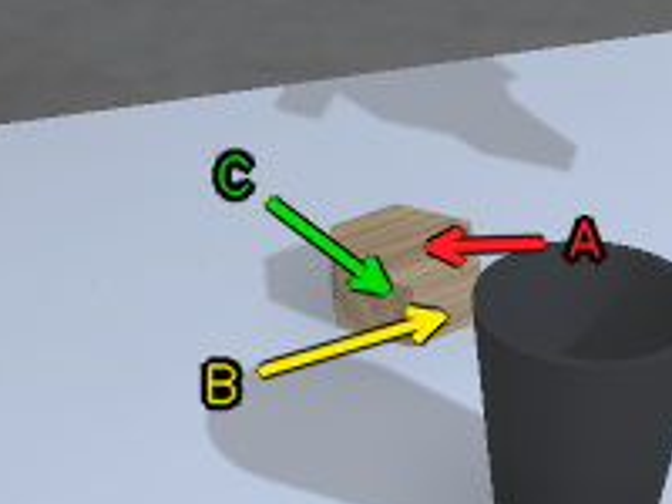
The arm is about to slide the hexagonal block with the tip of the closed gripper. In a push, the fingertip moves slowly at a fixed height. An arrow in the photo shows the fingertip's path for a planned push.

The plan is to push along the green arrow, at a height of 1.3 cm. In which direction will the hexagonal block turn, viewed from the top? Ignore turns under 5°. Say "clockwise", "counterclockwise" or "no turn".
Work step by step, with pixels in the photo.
The push goes from (272, 203) to (383, 288).
In the photo, it goes mostly right.
The center of mass is at (404, 273).
The push's line passes below the center of mass.
Pushing right, below the center of mass, turns it counterclockwise.
Answer: counterclockwise
